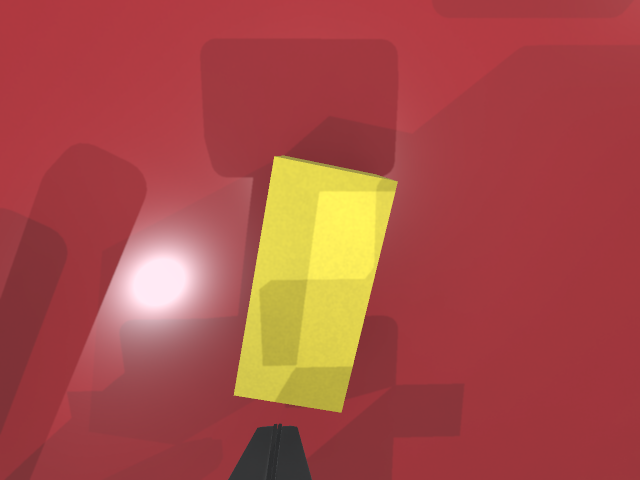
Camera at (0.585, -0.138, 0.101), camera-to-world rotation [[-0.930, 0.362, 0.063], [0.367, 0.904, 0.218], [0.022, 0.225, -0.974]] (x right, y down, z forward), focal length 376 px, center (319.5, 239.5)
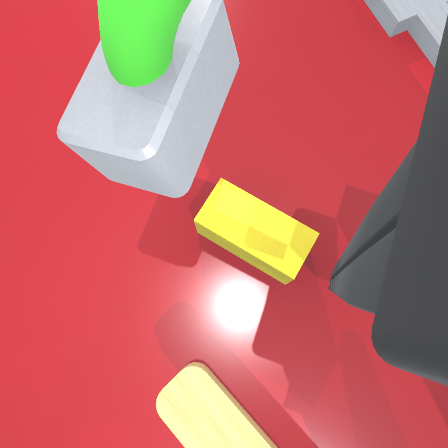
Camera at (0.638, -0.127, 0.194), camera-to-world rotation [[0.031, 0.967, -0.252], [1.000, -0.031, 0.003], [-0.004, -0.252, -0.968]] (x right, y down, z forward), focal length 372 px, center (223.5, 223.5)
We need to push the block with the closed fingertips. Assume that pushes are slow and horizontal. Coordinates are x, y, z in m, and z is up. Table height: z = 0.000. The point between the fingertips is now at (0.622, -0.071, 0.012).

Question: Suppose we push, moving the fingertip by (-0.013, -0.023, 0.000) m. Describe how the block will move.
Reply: It slides along with almost no turn.

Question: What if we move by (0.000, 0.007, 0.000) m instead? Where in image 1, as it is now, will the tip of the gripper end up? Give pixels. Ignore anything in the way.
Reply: (288, 456)

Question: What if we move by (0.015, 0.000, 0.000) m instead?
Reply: (227, 454)
